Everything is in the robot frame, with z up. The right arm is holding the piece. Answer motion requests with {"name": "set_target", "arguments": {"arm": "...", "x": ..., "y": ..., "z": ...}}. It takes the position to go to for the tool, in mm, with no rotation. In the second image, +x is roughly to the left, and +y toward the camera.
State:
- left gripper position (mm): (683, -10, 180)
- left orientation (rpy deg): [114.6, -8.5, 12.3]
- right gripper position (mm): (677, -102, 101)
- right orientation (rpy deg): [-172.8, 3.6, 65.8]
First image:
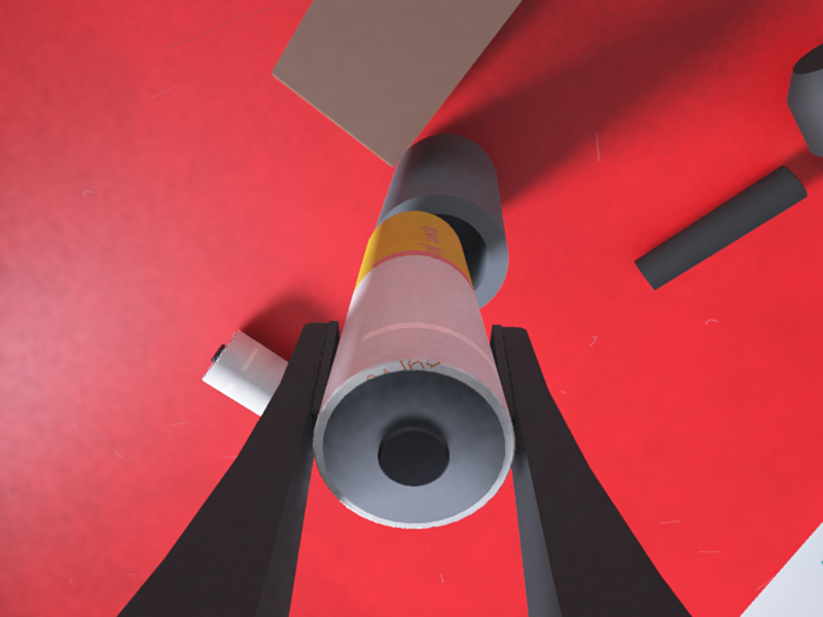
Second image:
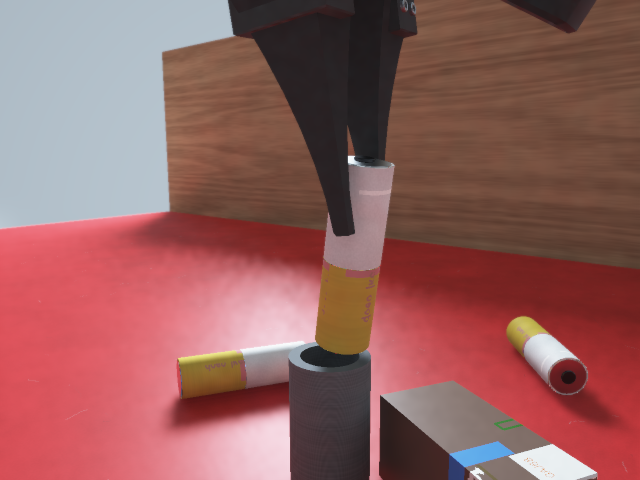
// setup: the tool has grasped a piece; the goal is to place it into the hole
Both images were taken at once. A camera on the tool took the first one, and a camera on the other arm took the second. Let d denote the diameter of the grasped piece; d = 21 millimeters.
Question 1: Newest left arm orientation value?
[114.6, -8.5, 12.3]

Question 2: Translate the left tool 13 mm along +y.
{"name": "set_target", "arguments": {"arm": "left", "x": 683, "y": 3, "z": 180}}
